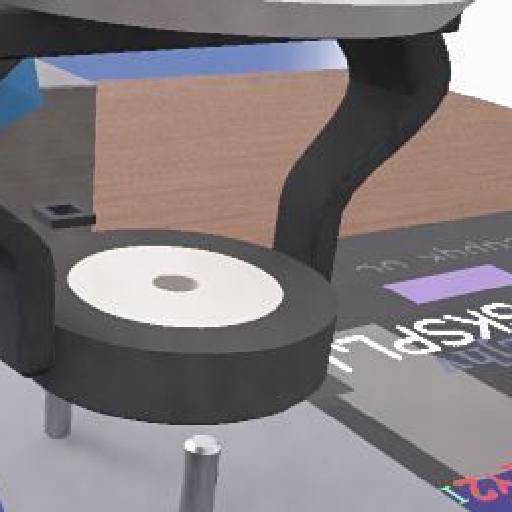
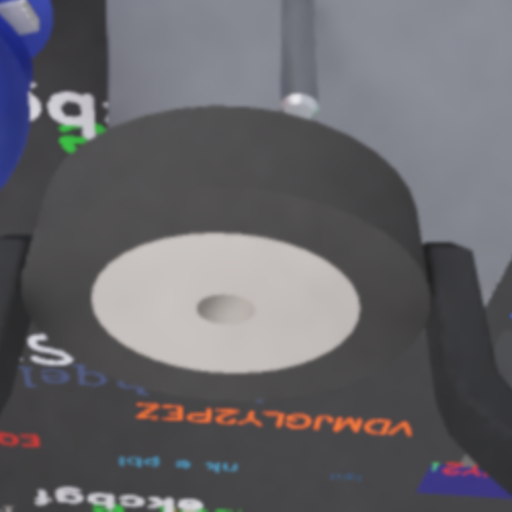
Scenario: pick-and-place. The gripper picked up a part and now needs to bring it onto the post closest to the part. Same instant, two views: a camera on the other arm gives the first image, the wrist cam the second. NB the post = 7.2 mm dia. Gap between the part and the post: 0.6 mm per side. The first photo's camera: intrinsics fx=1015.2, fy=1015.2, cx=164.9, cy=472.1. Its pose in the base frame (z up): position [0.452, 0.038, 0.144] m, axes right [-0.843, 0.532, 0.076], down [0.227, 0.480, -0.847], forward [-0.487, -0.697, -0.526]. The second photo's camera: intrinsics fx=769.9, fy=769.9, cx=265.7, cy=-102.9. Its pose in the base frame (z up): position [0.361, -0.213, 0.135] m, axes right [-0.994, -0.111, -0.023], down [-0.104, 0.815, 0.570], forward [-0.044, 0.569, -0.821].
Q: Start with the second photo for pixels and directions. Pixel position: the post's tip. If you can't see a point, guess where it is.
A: (299, 112)
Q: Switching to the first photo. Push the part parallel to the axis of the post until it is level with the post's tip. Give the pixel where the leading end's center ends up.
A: (160, 455)
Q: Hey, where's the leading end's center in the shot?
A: (169, 350)
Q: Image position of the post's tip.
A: (203, 441)
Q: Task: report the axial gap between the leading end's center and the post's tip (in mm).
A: 22.4 mm
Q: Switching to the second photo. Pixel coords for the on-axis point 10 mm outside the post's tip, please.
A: (299, 159)
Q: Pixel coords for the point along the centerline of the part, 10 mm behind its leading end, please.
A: (227, 288)
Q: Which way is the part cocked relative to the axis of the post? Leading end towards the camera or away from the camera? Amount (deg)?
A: 0°
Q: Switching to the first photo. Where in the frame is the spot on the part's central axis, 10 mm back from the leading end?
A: (174, 299)
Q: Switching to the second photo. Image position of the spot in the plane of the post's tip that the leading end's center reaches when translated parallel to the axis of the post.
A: (238, 110)
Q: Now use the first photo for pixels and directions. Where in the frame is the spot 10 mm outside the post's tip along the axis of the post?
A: (208, 397)
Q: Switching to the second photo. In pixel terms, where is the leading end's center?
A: (231, 225)
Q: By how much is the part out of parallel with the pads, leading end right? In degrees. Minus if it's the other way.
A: 0
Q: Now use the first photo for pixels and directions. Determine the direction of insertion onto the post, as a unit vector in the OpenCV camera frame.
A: [-0.08, 0.85, 0.53]
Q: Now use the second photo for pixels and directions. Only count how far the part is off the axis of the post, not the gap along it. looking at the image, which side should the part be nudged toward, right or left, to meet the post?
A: right
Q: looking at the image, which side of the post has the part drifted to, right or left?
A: left
